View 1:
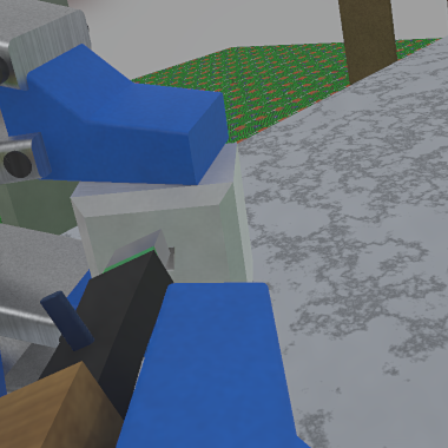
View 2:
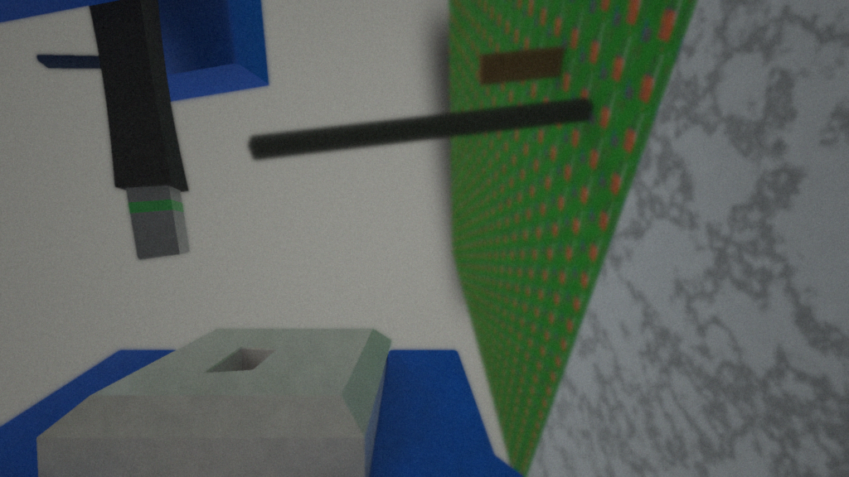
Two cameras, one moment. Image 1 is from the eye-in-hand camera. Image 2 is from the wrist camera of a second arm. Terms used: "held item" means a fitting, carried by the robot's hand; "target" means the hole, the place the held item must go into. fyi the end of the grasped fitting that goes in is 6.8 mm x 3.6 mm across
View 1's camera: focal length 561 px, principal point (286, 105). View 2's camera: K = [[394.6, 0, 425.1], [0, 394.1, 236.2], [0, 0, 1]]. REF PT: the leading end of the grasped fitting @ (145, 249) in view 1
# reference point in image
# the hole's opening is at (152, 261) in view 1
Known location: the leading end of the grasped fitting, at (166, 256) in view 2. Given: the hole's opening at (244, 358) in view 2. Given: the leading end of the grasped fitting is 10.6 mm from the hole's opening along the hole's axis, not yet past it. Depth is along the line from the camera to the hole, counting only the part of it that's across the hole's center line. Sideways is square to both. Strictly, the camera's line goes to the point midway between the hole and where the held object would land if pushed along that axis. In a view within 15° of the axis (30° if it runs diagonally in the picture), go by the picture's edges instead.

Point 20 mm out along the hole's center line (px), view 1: (122, 364)
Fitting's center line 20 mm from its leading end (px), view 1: (99, 353)
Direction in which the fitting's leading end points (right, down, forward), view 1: [-0.02, -0.26, 0.97]
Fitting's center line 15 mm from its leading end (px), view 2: (144, 120)
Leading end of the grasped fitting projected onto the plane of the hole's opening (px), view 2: (169, 349)
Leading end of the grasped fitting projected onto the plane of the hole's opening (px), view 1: (159, 205)

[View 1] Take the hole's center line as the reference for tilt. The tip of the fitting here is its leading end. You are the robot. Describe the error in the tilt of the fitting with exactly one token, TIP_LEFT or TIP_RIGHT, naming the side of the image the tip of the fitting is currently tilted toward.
TIP_RIGHT

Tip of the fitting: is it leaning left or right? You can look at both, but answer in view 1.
Right.

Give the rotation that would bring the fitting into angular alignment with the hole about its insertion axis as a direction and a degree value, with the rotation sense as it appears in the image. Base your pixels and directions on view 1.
clockwise 21 deg

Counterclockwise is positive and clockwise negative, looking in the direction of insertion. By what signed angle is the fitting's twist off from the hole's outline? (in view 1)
+21°

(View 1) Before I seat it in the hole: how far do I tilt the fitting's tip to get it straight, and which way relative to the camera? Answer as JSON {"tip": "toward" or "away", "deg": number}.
{"tip": "toward", "deg": 6}

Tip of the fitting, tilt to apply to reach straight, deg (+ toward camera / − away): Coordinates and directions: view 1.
6°

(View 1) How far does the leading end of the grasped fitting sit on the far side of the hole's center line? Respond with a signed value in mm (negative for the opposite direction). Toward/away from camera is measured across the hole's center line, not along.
-10.0

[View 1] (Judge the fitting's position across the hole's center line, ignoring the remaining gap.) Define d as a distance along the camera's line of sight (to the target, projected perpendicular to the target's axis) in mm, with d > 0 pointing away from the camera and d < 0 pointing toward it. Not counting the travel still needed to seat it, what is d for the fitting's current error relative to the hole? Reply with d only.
-10.0
